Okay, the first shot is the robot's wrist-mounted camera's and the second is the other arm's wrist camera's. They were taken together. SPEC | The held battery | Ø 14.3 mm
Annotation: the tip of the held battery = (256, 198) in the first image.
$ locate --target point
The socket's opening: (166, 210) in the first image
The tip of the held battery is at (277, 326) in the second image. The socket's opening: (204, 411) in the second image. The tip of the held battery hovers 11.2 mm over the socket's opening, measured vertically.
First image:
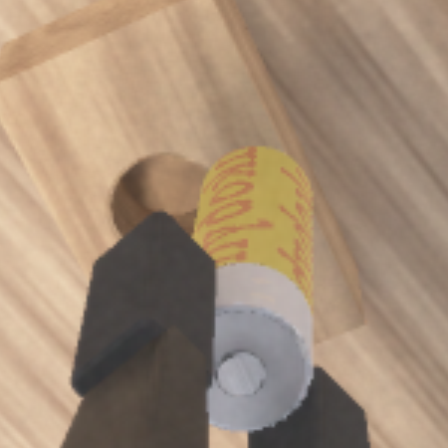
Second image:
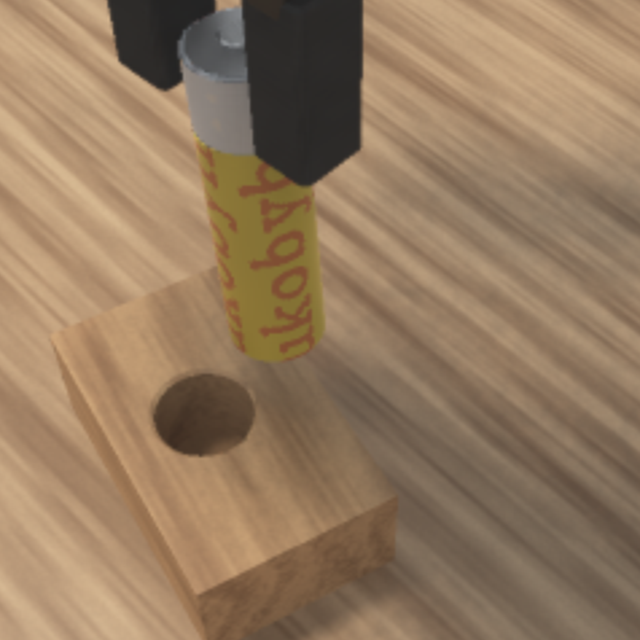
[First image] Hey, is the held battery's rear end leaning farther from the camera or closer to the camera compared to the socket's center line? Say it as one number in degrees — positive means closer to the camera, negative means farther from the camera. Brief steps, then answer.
If it were straight, the held battery would be seen about 23° from end-on
It's seen about 20° from end-on
Its rear end leans 23 - 20 = 3° closer to the camera, so its tip points farther from the camera
Answer: 3
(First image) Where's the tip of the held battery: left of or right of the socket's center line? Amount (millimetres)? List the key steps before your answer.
Tip at (256, 198), socket at (166, 210)
Gap along the axis ≈ 11.2 mm
Pushed straight in, it lands at (256, 165)
Its miss has a component of 86.8 px right
Scale that way ≈ 7.39 px/mm
Offset = 86.8 / 7.39 = 11.7 mm
Answer: right, 11.7 mm
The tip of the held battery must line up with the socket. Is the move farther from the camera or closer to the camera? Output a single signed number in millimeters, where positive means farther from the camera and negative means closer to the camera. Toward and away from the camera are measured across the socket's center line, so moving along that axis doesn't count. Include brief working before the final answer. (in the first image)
The first image: tip at (256, 198), socket at (166, 210)
The second image: tip at (277, 326), socket at (204, 411)
Let g be the gap along the axis, d the offset away from the first image's camera, and s the offset to the right in the first image
s ≈ 11.8 mm
In the first image it looks -2.8 mm out along the axis: 0.4 g + 0.92 d - 0.06 s = -2.8
In the second image it looks 10.7 mm out along the axis: 0.58 g - 0.8 d - 0.13 s = 10.7
Solving: g = 11.2 mm, d = -7.2 mm
Answer: 7.2
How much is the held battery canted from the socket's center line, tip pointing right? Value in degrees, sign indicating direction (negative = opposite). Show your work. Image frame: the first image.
Tip at (256, 198)
50 mm back along its center line: (240, 370)
If it were straight, that would be at (259, 392)
The difference has a component of 20.2 px left
At about 9.98 px/mm, that's 20.2 / 9.98 = 2.0 mm
Its rear end leans asin(2.0 / 50) = 2° that way, so its tip points right
Answer: 2
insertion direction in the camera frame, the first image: [0.00, -0.46, 0.89]
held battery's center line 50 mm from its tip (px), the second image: (239, 41)
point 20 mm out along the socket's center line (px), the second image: (190, 329)
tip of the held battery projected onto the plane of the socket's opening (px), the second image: (281, 372)
